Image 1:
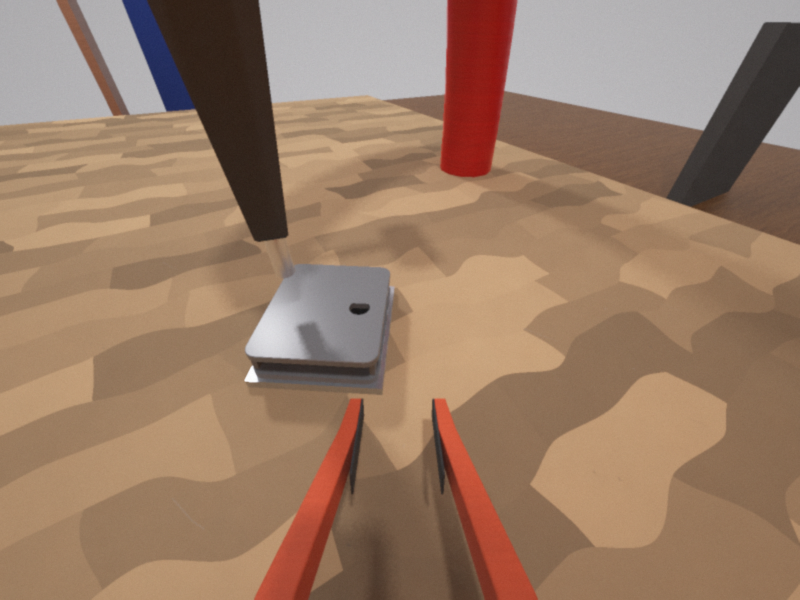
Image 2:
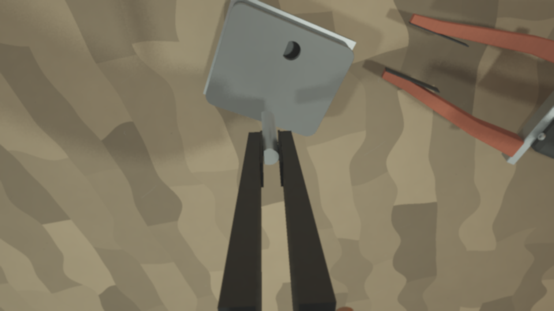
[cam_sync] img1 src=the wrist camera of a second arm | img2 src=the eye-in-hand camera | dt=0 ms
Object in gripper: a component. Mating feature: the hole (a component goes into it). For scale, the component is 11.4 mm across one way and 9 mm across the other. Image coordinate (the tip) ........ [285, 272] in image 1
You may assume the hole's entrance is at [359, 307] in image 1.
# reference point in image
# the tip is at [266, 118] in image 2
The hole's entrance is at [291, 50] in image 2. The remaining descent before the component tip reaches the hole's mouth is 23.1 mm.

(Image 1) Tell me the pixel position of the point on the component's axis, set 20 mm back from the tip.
[276, 243]
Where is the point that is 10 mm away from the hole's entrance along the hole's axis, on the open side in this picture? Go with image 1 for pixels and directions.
[358, 295]
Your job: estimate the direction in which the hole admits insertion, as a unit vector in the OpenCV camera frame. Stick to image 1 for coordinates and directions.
[-0.01, 0.76, 0.65]
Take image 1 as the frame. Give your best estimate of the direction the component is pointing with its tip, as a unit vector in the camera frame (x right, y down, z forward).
[0.03, 0.74, 0.68]
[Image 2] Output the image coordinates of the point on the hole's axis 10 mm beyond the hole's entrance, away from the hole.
[292, 55]
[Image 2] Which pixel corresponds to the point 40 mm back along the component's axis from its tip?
[269, 152]
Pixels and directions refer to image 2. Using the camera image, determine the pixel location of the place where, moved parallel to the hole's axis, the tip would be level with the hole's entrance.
[266, 104]
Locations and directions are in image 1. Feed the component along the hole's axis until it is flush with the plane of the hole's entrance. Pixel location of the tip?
[293, 302]
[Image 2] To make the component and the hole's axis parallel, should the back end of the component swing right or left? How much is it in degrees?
Left, 1°
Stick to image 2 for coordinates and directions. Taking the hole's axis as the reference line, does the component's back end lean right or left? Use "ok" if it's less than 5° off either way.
ok
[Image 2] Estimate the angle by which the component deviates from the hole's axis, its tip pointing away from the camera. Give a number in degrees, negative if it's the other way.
-3
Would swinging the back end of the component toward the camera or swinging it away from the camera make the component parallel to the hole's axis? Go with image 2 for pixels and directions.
Toward
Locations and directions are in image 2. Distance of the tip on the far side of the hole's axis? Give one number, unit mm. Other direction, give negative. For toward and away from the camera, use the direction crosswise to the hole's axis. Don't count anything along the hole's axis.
36
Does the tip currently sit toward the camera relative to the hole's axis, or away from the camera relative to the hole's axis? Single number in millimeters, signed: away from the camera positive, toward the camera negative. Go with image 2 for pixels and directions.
36
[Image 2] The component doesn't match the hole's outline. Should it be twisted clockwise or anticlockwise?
clockwise
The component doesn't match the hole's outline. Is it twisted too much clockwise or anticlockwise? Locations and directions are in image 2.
anticlockwise
